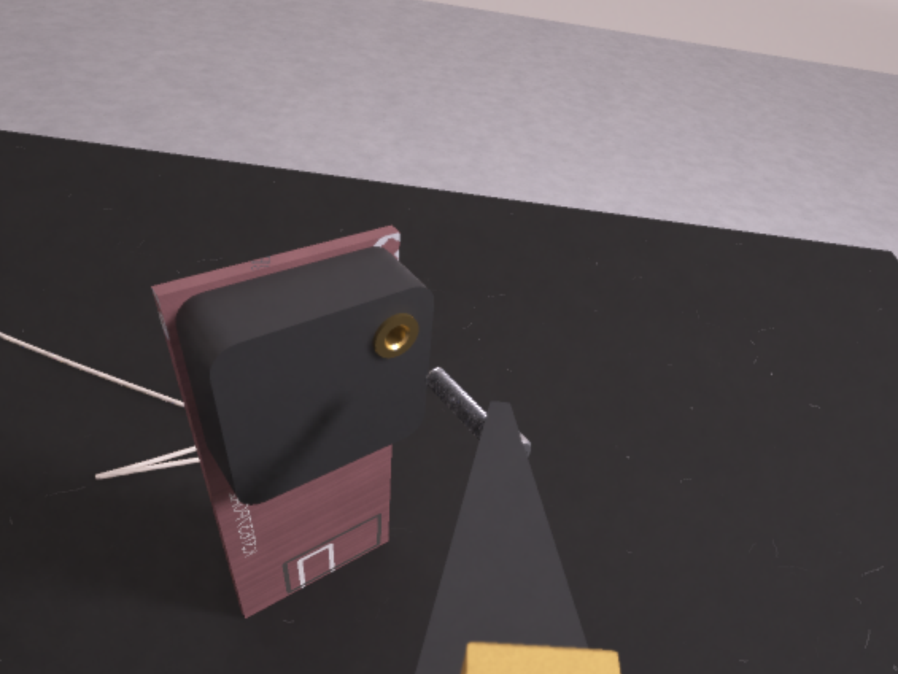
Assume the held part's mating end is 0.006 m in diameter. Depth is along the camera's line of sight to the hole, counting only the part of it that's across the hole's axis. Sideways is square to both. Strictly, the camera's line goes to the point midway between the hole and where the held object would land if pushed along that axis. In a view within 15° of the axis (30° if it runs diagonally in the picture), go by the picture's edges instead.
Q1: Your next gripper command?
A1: It's lined up and straight, so slide it straight in.
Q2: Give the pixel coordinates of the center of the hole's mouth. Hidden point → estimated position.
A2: [397, 337]
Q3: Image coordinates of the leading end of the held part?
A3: [434, 376]
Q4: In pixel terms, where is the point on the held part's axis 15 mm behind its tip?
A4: [467, 410]
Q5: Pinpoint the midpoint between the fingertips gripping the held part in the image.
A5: [494, 428]
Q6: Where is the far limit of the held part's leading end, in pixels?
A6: [438, 380]
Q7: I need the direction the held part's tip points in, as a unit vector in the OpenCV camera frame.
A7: [-0.61, -0.60, 0.51]
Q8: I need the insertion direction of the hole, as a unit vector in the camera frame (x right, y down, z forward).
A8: [-0.61, -0.60, 0.51]
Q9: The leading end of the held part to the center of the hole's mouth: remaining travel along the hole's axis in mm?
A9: 18 mm
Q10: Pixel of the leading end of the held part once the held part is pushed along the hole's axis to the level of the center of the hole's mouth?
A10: [397, 337]
